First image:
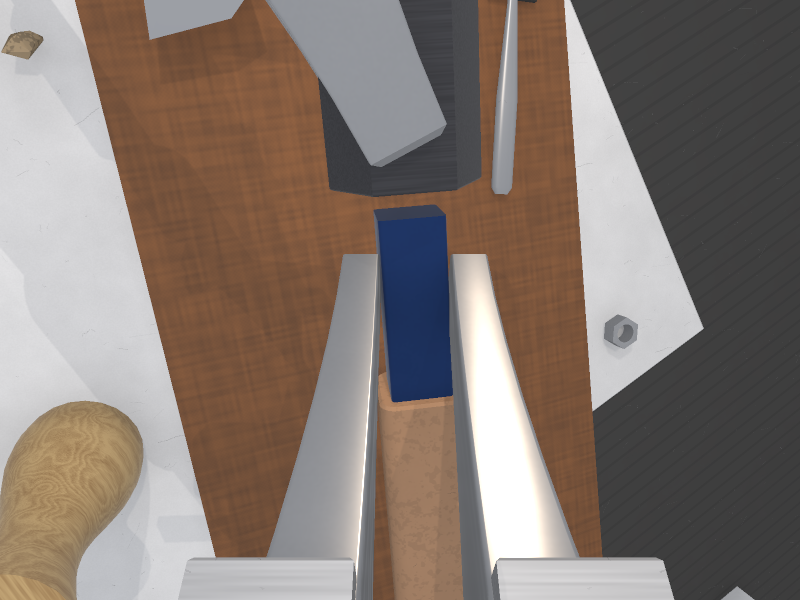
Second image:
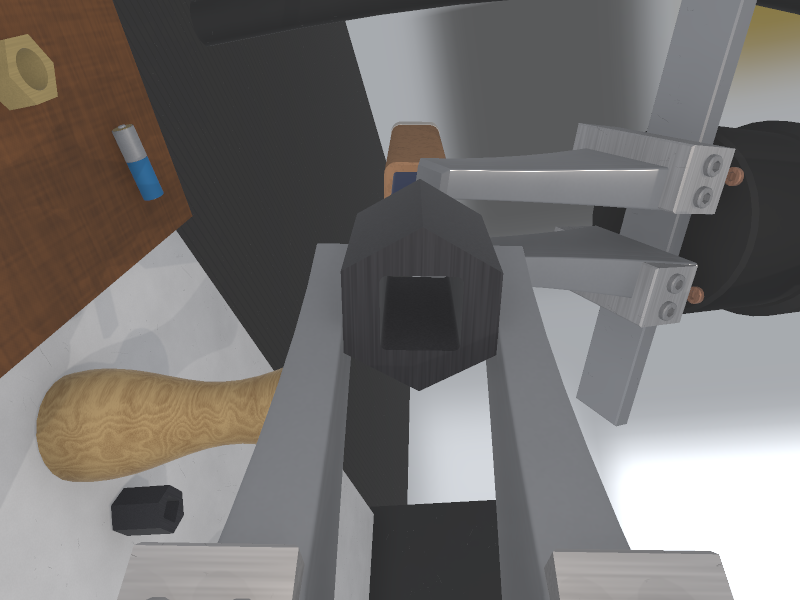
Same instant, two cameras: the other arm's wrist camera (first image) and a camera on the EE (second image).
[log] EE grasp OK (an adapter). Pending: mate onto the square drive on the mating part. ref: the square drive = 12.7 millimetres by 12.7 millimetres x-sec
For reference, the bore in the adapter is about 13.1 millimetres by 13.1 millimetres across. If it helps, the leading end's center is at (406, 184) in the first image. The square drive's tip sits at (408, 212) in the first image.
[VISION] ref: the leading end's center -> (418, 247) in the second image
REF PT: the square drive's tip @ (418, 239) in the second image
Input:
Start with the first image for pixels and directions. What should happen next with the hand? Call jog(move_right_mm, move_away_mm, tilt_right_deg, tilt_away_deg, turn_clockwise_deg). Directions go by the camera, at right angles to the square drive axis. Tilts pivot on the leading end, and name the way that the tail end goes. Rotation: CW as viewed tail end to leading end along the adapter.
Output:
jog(0.0, 0.0, 0, 0, 0)

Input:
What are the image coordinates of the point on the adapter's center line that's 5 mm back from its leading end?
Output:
(404, 157)

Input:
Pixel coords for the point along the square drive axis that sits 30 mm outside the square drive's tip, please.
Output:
(397, 42)

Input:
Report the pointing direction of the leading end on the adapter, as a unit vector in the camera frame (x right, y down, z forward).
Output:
[0.06, 0.94, 0.33]

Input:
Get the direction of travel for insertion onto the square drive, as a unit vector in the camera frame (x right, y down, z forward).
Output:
[0.06, 0.94, 0.33]

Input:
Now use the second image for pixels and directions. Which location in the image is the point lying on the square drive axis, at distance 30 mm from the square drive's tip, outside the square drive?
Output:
(420, 296)

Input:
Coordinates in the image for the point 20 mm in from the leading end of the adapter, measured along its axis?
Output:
(419, 285)

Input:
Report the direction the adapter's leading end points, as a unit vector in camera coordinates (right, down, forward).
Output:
[0.01, -0.42, 0.91]

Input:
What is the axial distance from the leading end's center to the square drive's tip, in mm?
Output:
5.3

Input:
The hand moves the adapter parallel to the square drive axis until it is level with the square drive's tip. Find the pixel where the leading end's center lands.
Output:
(418, 239)

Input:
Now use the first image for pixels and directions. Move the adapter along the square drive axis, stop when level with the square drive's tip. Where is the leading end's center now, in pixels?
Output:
(408, 212)
